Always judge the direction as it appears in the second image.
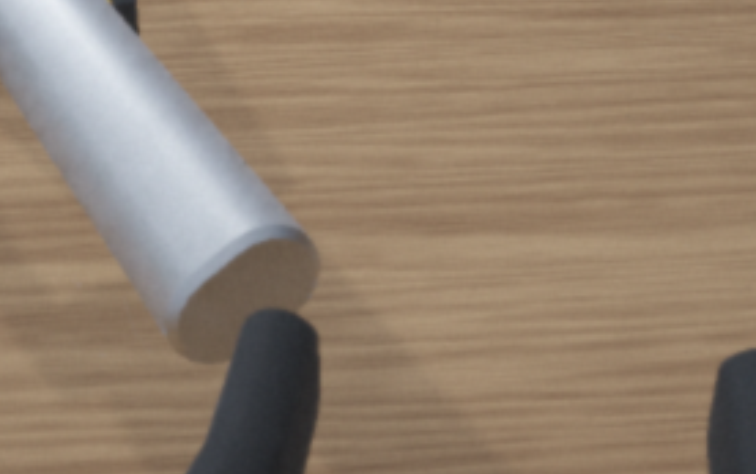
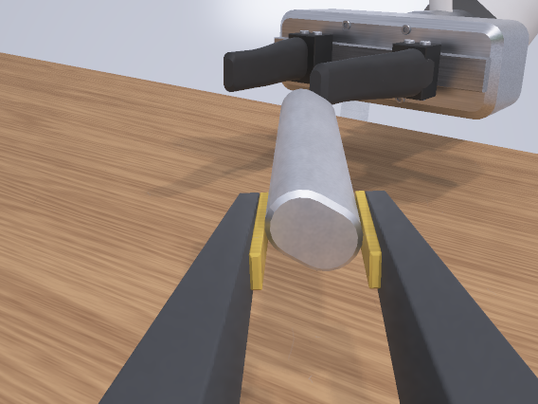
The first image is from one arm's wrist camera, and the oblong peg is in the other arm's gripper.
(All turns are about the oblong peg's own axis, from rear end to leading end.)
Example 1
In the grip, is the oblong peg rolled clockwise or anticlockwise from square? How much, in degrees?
clockwise, 31.7°

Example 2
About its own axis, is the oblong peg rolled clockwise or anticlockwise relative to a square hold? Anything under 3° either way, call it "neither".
clockwise

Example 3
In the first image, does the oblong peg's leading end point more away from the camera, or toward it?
toward
